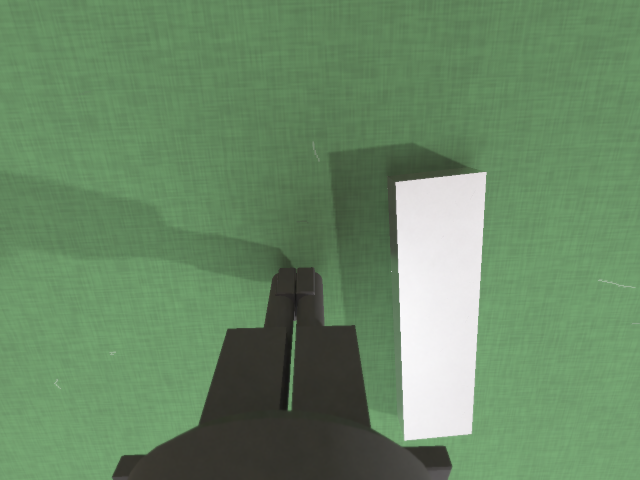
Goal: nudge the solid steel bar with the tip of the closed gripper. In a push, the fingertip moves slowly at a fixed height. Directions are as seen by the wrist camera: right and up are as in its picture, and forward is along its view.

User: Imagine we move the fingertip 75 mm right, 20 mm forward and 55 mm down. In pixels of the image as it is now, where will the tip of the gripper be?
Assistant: (433, 374)

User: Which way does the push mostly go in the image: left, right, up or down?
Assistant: right

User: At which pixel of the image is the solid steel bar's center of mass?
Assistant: (433, 317)

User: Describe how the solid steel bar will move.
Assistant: It slides, and turns counterclockwise by about 20° (seen from above).
